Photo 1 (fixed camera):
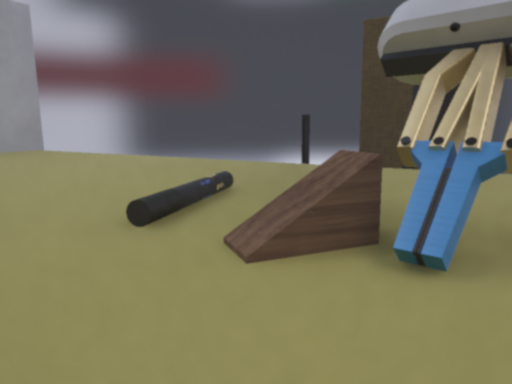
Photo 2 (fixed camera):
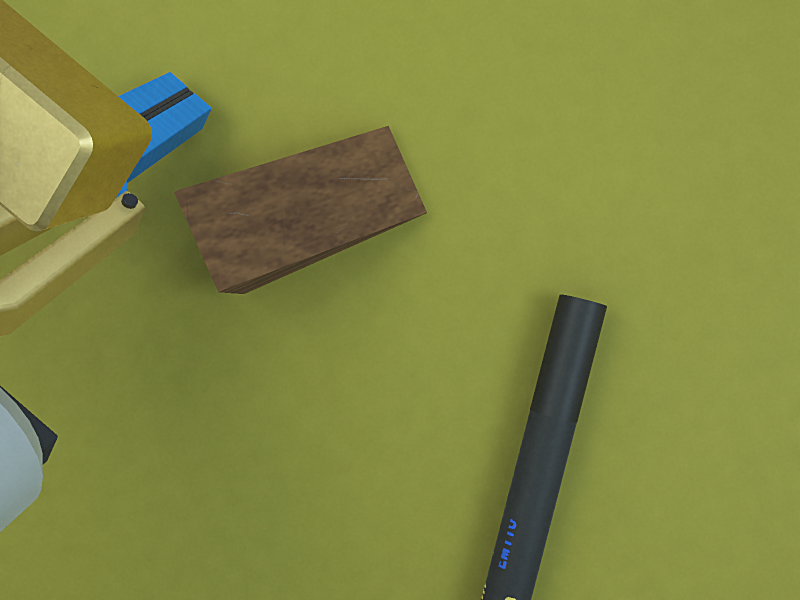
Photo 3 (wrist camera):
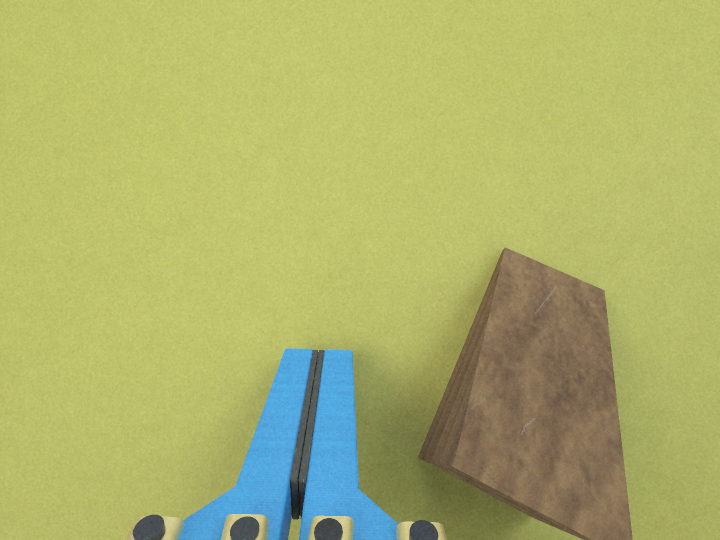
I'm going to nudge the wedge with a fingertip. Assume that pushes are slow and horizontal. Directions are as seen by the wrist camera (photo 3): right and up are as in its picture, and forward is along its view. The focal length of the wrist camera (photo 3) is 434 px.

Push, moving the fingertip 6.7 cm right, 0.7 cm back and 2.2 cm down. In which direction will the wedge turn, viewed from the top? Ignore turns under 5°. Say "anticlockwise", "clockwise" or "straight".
anticlockwise
